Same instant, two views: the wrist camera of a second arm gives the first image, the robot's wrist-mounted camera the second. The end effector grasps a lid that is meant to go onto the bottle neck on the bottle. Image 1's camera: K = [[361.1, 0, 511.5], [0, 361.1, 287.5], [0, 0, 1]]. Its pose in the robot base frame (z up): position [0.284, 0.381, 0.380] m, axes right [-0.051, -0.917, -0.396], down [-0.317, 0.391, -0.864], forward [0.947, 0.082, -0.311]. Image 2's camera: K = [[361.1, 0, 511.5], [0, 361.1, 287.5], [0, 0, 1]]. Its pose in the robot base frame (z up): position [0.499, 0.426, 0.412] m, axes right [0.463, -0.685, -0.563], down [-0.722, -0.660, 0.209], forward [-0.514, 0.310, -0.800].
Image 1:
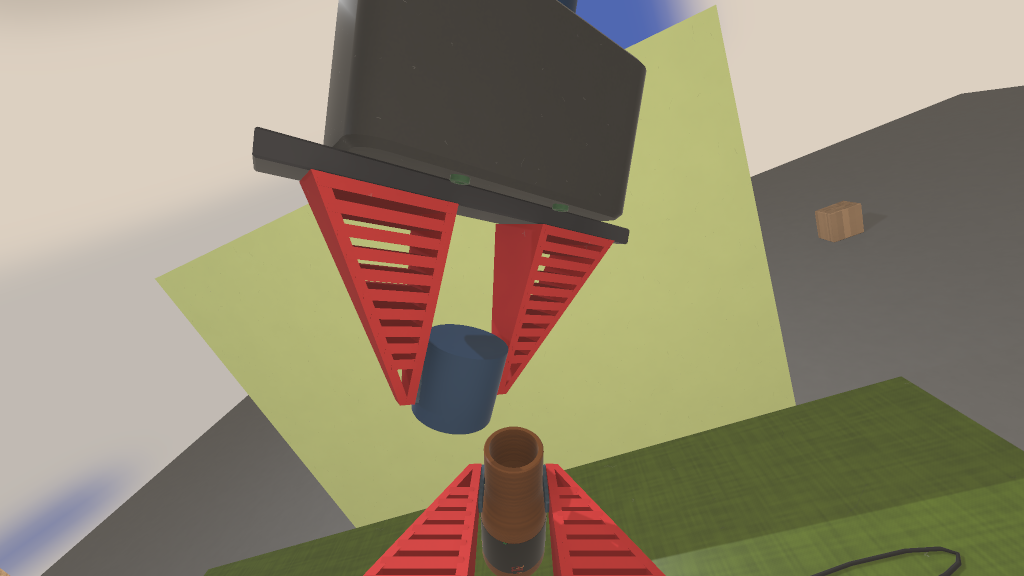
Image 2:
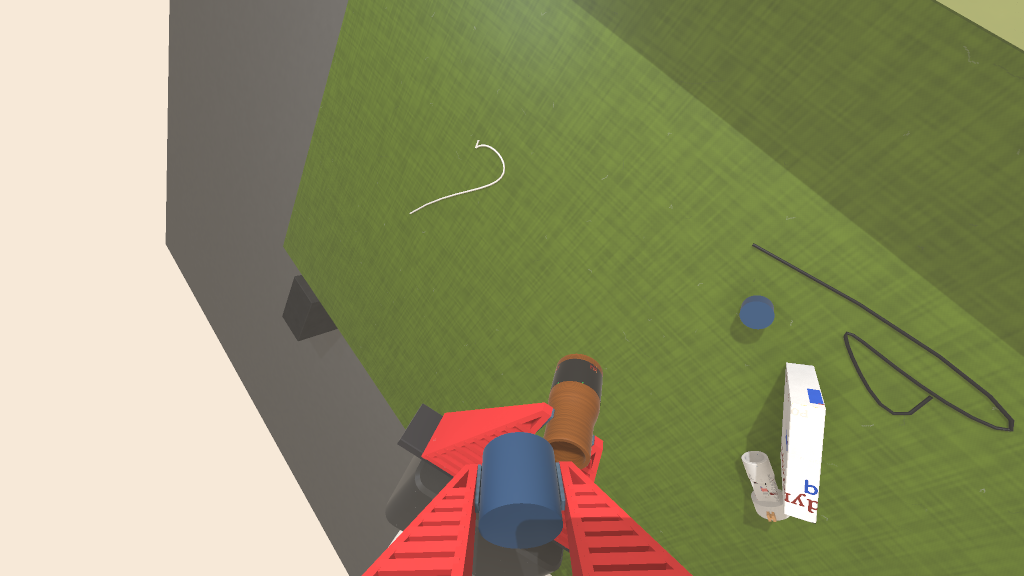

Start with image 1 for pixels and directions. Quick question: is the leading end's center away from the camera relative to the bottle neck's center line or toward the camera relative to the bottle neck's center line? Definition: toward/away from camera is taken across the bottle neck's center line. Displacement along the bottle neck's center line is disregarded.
away
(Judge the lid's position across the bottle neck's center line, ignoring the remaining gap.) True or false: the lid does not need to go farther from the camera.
True
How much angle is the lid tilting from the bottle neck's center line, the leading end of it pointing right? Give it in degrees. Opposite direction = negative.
-15
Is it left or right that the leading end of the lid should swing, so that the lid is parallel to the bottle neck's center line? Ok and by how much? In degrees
right, 15°
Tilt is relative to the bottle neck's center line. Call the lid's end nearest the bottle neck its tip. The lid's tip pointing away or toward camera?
toward
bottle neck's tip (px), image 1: (513, 447)
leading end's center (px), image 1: (451, 409)
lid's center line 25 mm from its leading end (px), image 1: (467, 340)
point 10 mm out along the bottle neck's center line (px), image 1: (513, 424)
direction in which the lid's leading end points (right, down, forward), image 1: [-0.24, 0.95, 0.21]
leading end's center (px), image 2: (518, 455)
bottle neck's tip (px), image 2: (565, 455)
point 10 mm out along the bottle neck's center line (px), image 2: (561, 477)
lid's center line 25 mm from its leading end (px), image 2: (520, 527)
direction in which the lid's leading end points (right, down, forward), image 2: [-0.01, -0.50, 0.87]
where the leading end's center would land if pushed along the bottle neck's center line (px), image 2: (527, 425)
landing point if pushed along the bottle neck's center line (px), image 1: (454, 441)
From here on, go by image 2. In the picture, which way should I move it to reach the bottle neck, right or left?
right
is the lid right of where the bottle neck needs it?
no
